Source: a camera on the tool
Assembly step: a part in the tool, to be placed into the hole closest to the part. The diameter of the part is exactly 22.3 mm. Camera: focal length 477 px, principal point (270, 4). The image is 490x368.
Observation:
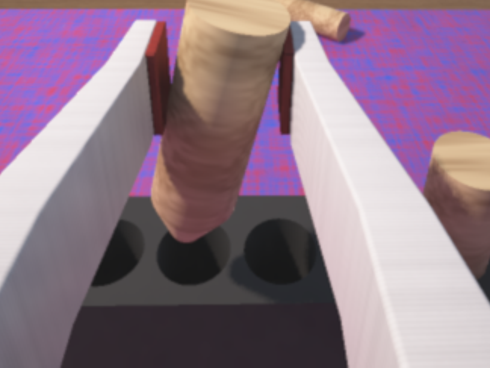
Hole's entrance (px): (194, 250)
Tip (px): (186, 228)
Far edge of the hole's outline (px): (191, 219)
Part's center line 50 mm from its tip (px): (222, 79)
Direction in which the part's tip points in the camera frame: [-0.24, 0.87, 0.42]
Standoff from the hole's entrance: 19.8 mm
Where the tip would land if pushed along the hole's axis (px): (189, 274)
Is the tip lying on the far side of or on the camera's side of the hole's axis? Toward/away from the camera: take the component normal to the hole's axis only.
Camera's side
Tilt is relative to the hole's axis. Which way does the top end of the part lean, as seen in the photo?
Right
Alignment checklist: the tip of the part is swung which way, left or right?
left
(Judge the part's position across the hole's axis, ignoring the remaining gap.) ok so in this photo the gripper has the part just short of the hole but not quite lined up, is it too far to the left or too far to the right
too far to the left
